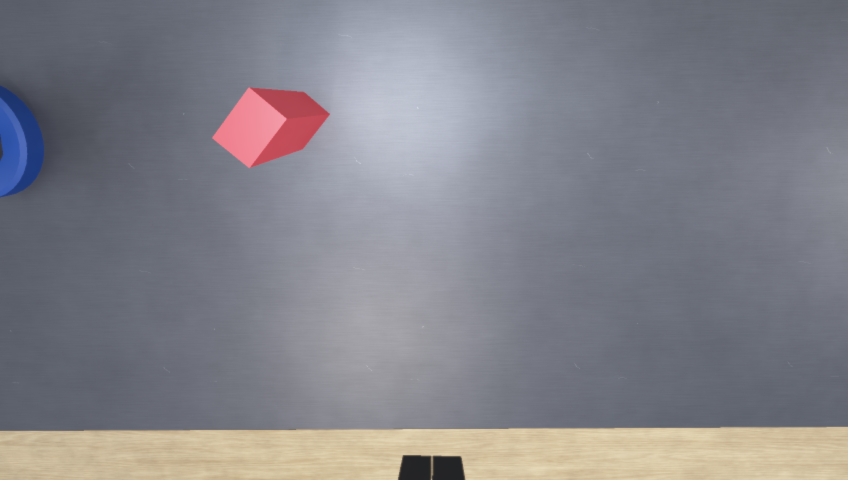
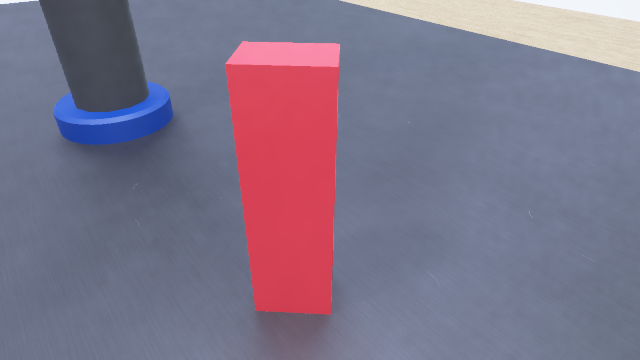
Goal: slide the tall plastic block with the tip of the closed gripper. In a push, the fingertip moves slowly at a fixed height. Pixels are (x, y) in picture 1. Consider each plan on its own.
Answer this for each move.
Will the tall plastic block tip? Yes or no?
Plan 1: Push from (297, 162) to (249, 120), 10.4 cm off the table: Yes
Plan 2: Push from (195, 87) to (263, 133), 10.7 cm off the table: Yes
